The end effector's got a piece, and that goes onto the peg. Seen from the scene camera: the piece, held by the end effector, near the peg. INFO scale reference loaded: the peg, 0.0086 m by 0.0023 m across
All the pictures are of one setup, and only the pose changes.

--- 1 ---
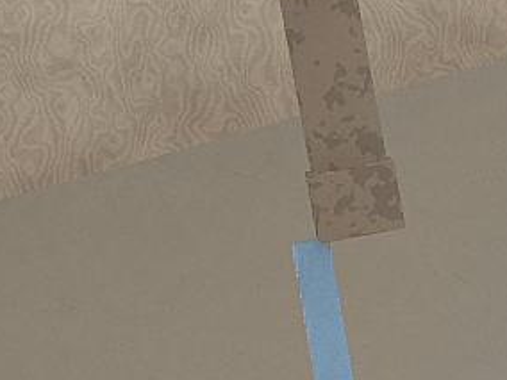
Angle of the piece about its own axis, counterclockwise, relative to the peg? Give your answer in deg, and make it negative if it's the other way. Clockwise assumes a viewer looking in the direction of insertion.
-19

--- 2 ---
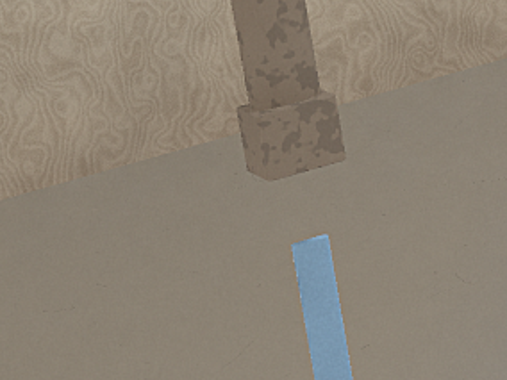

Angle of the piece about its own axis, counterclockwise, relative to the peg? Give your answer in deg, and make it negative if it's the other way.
0

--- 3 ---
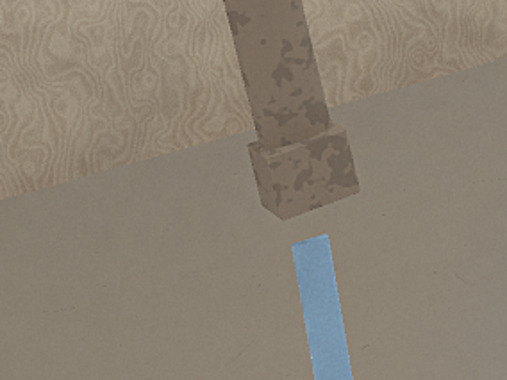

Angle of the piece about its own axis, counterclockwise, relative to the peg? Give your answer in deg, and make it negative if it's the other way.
-2

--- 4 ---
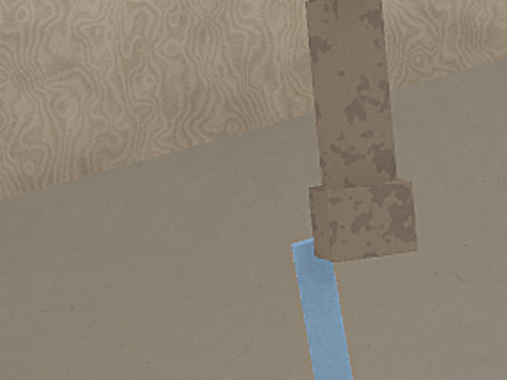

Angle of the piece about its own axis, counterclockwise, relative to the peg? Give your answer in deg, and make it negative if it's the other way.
-3

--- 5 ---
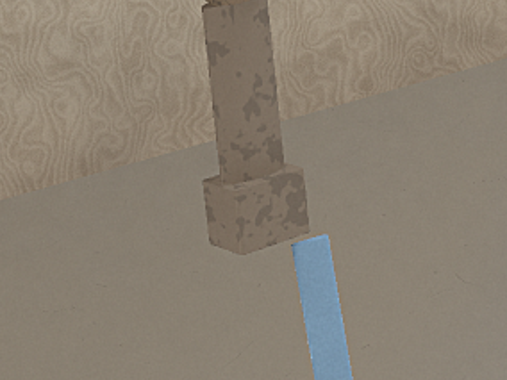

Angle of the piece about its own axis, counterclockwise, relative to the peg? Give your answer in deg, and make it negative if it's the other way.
14

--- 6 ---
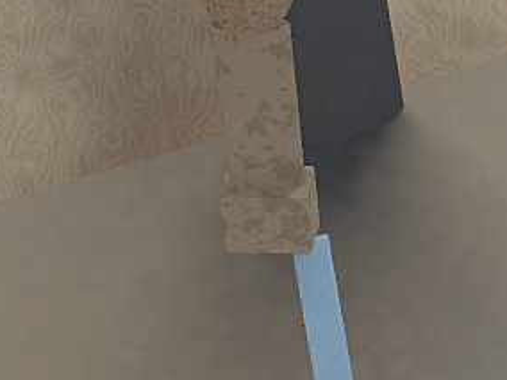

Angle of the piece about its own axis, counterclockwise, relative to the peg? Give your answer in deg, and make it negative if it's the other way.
-35

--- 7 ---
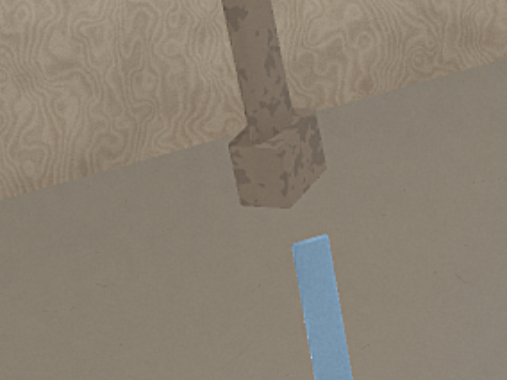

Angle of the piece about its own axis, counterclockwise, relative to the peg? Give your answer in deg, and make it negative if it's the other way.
38

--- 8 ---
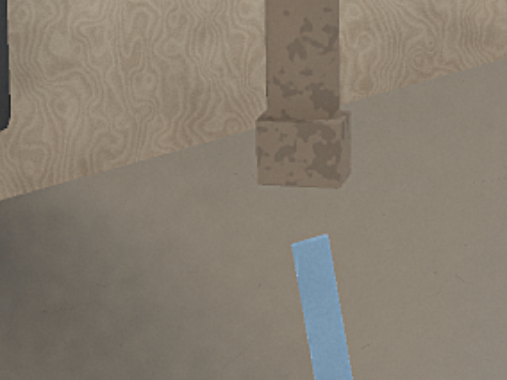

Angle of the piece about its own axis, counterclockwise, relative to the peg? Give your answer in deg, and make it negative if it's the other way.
-37
